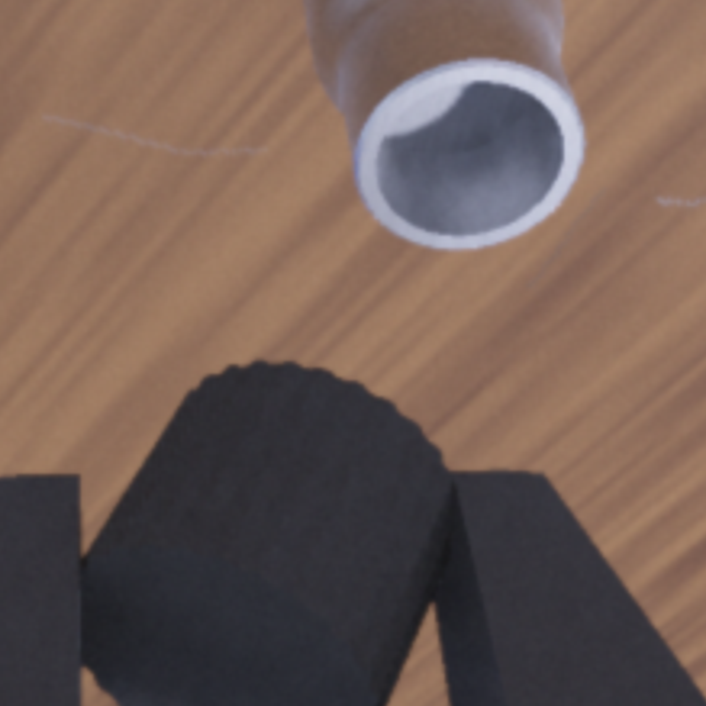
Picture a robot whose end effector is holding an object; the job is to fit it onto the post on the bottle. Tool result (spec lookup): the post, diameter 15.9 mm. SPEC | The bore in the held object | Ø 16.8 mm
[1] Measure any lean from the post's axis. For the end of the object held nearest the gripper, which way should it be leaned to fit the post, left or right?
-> right
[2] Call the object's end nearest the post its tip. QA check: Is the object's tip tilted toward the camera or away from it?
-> The tip is tilted 5° away from the camera.
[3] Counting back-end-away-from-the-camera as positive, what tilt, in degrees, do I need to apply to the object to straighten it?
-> 5 degrees
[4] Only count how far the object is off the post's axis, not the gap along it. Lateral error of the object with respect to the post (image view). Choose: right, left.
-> Left
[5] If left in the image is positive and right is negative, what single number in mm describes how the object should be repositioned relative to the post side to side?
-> -14.7 mm
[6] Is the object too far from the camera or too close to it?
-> Too far from the camera, by 18.4 mm.
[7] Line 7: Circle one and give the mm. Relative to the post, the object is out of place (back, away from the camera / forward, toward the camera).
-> Back, away from the camera, 18.4 mm
